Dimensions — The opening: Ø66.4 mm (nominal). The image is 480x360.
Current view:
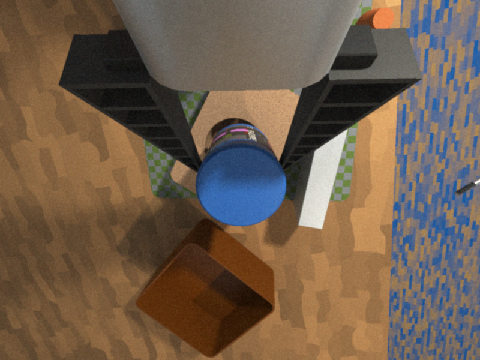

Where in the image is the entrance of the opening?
[234, 149]

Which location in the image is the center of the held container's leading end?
[240, 154]

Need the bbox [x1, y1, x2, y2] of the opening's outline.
[204, 118, 264, 178]

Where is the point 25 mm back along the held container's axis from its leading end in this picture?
[240, 161]

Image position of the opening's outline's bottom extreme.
[234, 178]

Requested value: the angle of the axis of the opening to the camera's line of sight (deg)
14.2

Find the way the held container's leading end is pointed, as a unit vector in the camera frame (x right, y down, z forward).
[0.00, -0.37, 0.93]

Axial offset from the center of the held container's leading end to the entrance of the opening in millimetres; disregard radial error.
Hard to tell from nearly end-on: about 0 to 19 mm. A side view would help.

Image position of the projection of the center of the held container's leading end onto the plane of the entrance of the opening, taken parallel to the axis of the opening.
[241, 151]

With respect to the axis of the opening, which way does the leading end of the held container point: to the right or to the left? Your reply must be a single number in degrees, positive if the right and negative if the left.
-7.5

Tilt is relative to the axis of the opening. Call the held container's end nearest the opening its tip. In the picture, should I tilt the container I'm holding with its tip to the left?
No

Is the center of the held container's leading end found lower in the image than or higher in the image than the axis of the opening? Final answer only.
Lower

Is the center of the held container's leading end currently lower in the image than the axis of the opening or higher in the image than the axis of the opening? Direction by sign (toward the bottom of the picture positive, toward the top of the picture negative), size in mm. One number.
2.5

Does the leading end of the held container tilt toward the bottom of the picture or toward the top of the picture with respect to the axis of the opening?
Up

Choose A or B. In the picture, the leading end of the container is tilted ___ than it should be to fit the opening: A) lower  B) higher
B
